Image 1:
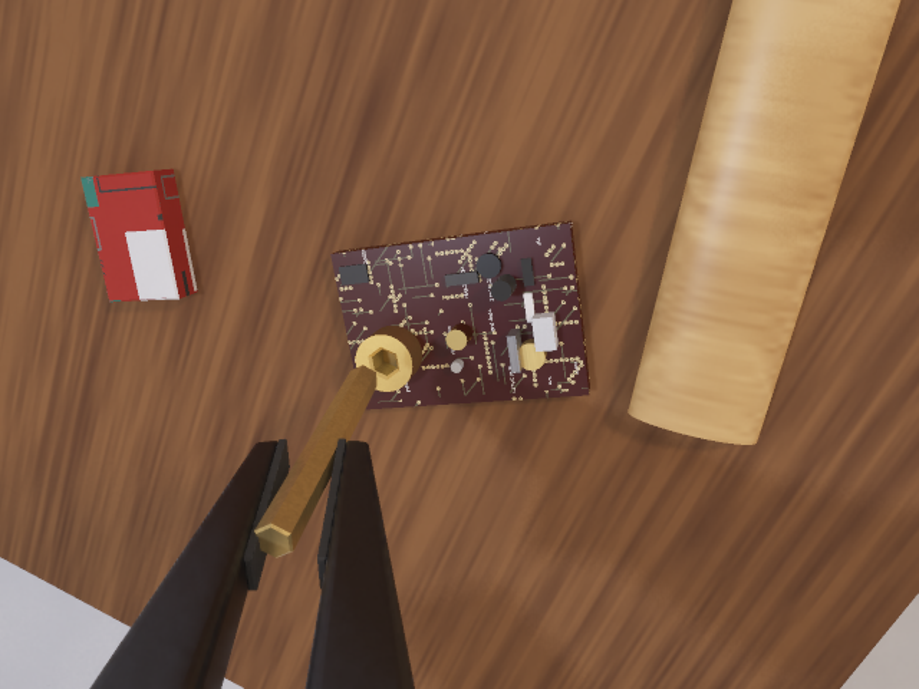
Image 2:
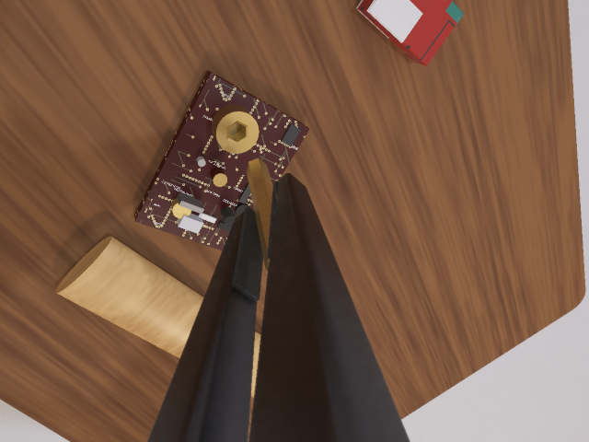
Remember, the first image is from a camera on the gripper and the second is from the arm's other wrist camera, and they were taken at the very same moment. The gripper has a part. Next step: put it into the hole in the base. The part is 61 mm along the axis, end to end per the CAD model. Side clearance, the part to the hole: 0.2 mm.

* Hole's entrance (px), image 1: x=383, y=363
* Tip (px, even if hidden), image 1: x=364, y=377
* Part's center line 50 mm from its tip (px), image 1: x=295, y=502
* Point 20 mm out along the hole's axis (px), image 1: x=357, y=388
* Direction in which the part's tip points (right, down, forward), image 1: [0.13, -0.42, 0.90]
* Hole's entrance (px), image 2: x=237, y=133
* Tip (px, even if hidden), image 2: x=256, y=167
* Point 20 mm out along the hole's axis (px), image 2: x=250, y=151
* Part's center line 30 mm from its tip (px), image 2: x=266, y=206
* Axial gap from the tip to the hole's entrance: 2.31 cm
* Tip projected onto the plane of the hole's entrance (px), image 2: x=241, y=145
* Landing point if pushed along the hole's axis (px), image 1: x=393, y=350
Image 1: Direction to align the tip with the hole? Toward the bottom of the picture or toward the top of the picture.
Down
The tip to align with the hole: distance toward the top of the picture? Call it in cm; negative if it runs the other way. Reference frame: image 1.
-0.42
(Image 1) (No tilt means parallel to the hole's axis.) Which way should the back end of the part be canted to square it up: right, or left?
It should be canted left.
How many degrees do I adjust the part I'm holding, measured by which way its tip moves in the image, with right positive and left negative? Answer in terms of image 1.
5.6°
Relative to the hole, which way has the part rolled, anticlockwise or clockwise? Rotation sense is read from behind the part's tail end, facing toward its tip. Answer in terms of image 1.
Clockwise
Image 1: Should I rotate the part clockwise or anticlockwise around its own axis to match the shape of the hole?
Anticlockwise
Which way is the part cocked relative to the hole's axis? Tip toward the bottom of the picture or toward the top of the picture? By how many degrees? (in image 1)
Up, 7.6 degrees
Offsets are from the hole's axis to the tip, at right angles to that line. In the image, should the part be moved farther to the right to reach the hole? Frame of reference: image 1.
No
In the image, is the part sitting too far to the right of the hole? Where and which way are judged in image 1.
Yes
